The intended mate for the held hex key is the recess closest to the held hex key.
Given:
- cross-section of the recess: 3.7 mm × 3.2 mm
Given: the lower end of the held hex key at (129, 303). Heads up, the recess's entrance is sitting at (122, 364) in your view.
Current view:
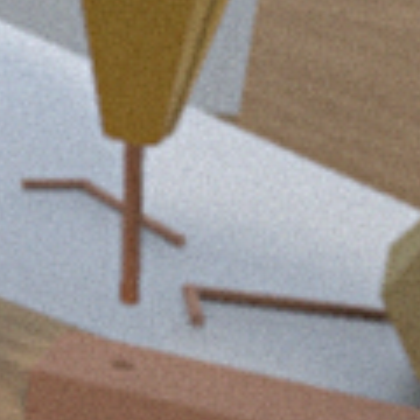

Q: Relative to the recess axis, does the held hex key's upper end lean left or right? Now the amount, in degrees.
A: 6° left
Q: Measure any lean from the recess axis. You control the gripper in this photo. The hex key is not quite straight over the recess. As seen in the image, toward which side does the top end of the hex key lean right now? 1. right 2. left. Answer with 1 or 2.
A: 2
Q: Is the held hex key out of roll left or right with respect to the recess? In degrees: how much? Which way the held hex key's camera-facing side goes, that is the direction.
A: Unclear from this view: probably between 44° left and 32° right. A closer look or another angle would help.
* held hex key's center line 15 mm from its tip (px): (132, 209)
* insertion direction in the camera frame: [-0.09, 0.96, 0.27]
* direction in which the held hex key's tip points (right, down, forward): [0.03, 0.96, 0.28]
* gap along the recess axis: 11 mm
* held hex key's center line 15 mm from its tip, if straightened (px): (143, 209)
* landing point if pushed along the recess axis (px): (120, 366)
